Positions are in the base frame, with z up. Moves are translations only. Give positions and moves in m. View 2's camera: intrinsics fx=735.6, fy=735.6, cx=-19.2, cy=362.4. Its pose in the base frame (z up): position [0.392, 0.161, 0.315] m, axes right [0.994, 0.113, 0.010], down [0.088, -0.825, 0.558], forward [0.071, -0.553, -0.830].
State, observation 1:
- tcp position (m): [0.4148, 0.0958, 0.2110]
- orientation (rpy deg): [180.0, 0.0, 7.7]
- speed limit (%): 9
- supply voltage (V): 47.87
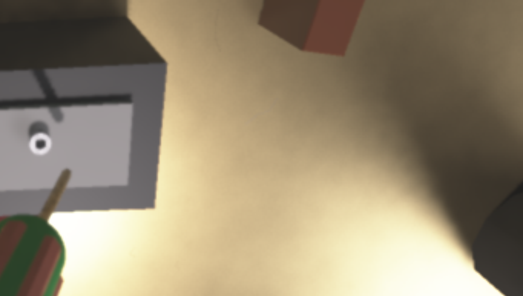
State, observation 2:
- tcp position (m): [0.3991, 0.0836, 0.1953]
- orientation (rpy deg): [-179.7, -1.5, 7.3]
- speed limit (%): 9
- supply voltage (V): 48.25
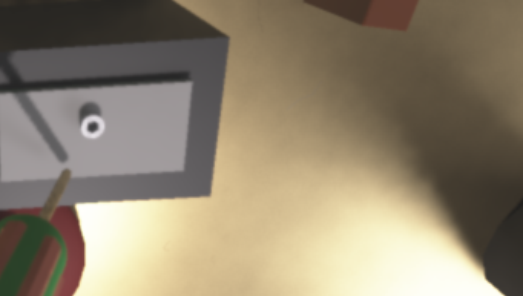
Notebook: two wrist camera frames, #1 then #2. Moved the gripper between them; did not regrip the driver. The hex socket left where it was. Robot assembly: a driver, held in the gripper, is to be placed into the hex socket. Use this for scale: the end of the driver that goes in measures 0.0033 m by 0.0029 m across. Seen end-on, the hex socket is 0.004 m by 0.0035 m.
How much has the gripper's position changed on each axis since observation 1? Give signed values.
[-0.0157, -0.0122, -0.0157]

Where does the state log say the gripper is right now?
[0.3991, 0.0836, 0.1953]
